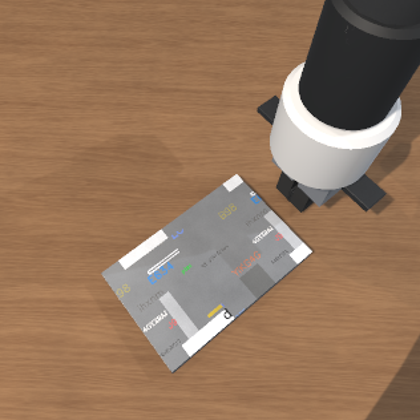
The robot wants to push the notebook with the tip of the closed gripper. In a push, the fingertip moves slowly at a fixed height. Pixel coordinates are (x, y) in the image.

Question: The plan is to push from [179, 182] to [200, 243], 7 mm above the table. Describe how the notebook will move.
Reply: It slides along with almost no turn.
